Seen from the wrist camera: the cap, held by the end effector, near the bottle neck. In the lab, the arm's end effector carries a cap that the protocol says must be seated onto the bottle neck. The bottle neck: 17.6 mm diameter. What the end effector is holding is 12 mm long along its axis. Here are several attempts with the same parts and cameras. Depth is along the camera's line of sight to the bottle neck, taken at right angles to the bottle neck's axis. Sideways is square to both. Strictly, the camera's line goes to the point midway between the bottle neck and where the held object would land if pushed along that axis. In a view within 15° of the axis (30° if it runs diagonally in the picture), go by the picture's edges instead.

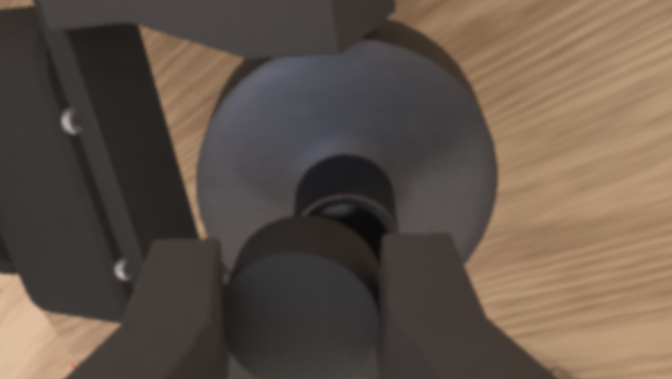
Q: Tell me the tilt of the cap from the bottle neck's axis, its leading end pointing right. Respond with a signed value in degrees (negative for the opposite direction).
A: 3.7
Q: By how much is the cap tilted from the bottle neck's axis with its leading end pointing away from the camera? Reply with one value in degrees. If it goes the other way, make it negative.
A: 1.4
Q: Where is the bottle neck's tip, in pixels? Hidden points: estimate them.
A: (344, 245)
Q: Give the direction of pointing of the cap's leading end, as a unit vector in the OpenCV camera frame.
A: [0.14, -0.56, 0.82]

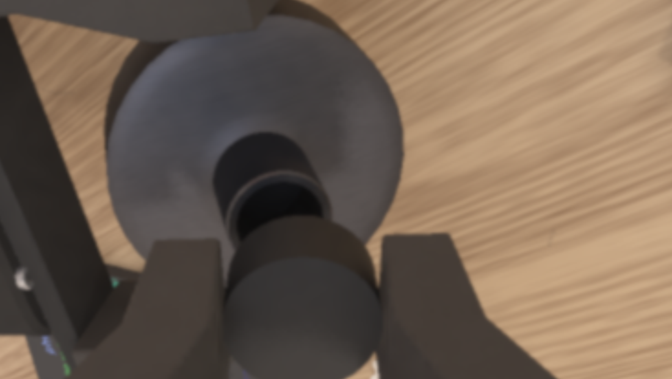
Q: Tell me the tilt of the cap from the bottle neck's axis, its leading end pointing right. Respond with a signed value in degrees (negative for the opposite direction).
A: 11.0
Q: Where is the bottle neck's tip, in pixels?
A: (280, 223)
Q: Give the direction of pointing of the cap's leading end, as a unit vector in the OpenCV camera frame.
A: [0.03, -0.60, 0.80]

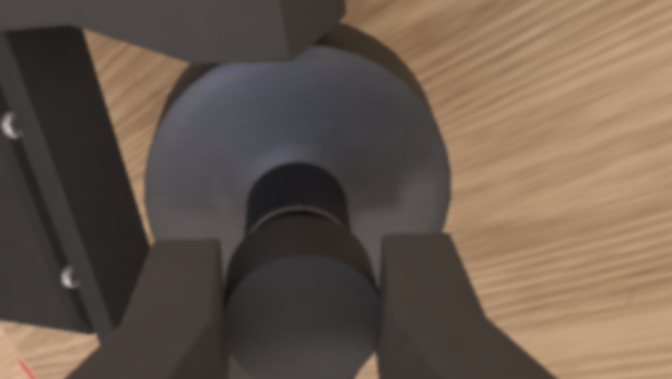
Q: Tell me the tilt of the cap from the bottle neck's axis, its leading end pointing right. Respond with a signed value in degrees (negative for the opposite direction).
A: -1.8
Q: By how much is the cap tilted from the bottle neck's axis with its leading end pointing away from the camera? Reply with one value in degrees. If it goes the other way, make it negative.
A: 1.2
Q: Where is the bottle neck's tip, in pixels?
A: (298, 257)
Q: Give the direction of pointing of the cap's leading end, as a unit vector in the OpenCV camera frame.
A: [-0.01, -0.58, 0.82]

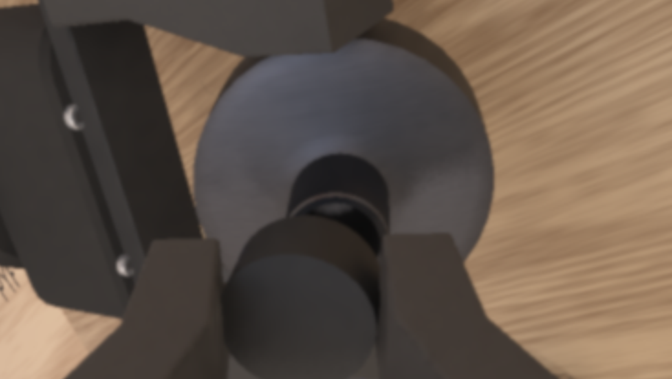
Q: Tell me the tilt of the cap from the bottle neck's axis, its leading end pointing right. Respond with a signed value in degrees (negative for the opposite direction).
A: 4.9
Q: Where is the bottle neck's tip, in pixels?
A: (335, 244)
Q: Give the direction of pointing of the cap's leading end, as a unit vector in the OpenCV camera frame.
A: [0.20, -0.57, 0.80]

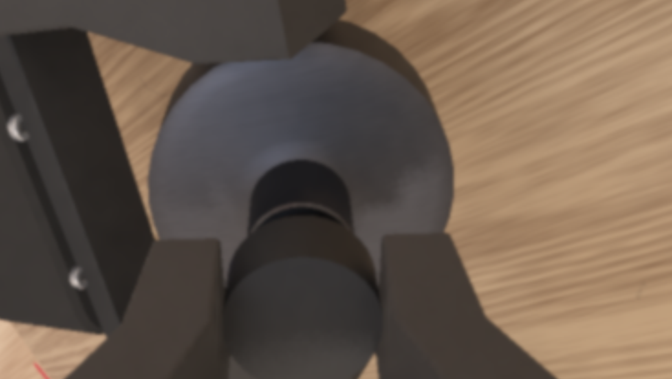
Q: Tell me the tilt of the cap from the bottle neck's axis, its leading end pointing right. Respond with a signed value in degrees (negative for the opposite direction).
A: 0.0
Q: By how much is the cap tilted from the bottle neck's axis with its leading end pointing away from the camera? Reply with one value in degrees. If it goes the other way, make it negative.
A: 0.0
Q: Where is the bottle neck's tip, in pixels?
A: (300, 254)
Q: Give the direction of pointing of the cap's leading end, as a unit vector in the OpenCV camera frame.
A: [0.03, -0.60, 0.80]

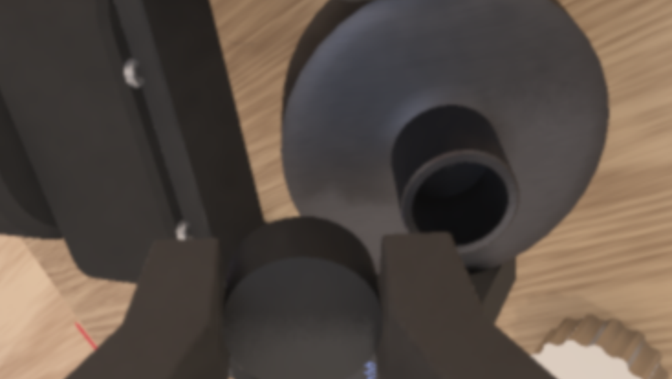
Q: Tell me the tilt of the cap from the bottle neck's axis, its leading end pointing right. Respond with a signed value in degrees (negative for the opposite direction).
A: -0.5
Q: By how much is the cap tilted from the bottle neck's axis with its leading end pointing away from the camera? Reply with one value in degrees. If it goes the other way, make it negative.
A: 2.7
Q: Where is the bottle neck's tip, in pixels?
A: (459, 205)
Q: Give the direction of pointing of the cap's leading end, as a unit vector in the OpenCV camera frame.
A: [0.03, -0.60, 0.80]
